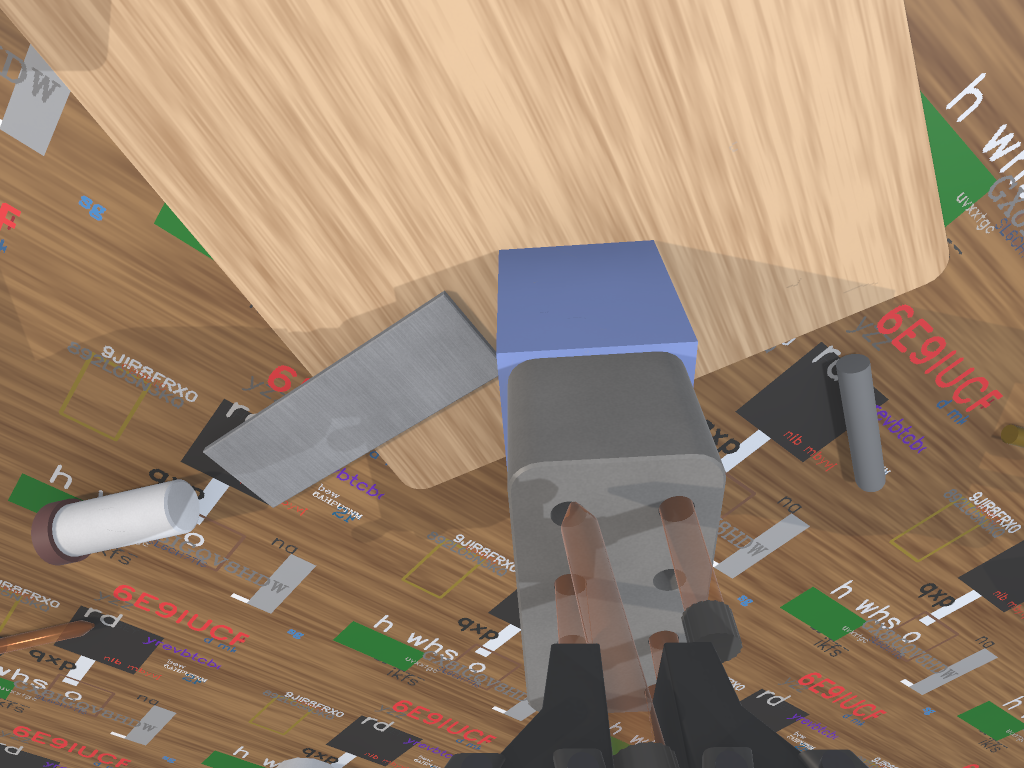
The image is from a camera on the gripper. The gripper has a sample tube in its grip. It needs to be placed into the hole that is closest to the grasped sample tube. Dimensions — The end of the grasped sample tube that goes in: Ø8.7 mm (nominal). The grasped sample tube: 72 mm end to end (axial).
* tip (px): x=573, y=505
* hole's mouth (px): x=568, y=514
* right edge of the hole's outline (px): x=586, y=512
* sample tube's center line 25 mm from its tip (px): x=594, y=581
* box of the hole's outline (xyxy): [550, 501, 586, 527]
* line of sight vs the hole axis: 46°
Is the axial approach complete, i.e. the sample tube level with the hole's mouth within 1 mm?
no
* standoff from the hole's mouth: 7.4 mm
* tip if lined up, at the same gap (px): x=570, y=536
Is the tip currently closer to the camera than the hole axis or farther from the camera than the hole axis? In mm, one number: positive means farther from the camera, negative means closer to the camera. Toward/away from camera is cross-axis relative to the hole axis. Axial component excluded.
-10.6
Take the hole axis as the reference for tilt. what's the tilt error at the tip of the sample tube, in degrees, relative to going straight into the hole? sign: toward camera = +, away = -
-5°
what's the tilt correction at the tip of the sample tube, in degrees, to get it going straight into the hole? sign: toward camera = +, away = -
+5°
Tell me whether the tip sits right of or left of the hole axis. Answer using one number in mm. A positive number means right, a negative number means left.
1.6
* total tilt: 8°
